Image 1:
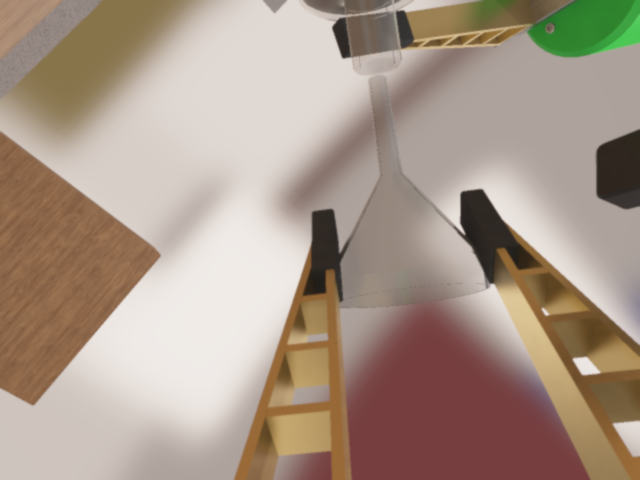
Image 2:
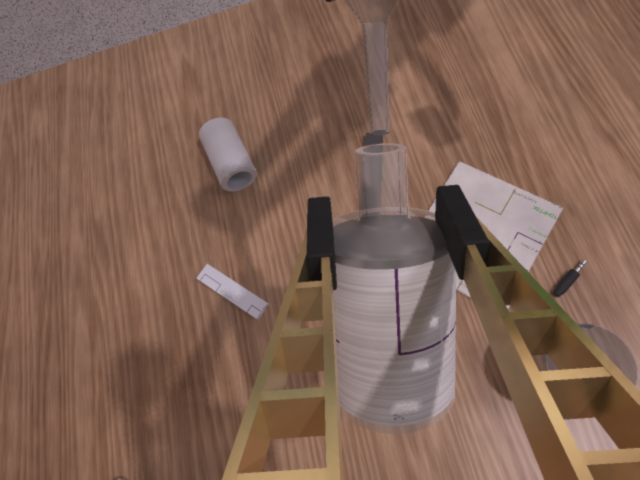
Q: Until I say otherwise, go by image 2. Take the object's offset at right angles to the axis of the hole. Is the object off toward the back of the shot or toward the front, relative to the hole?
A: Toward the back
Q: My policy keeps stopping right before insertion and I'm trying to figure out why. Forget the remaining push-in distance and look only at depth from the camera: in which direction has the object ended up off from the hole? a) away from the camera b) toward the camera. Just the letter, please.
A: a
